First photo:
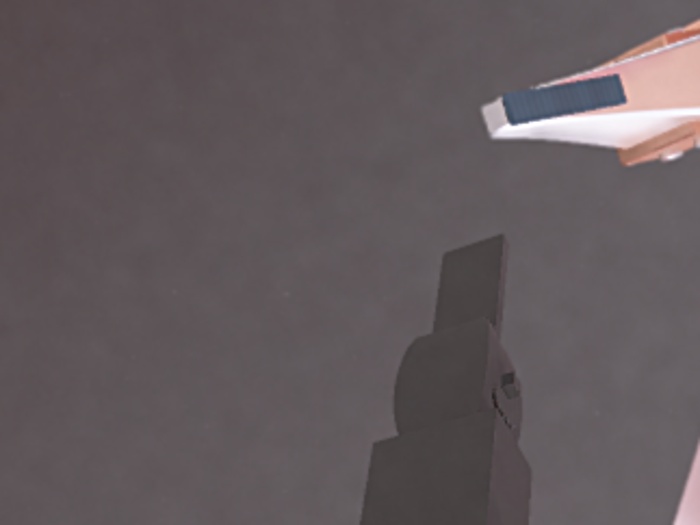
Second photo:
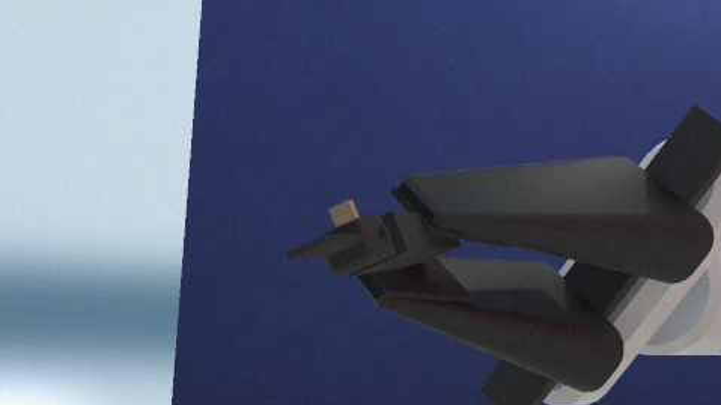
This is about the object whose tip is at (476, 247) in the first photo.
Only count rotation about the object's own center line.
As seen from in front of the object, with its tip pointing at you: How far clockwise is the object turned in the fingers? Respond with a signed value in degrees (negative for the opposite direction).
29

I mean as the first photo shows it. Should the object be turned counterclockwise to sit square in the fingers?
No

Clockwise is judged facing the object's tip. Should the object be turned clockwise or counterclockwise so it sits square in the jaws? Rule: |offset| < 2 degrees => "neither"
Counterclockwise
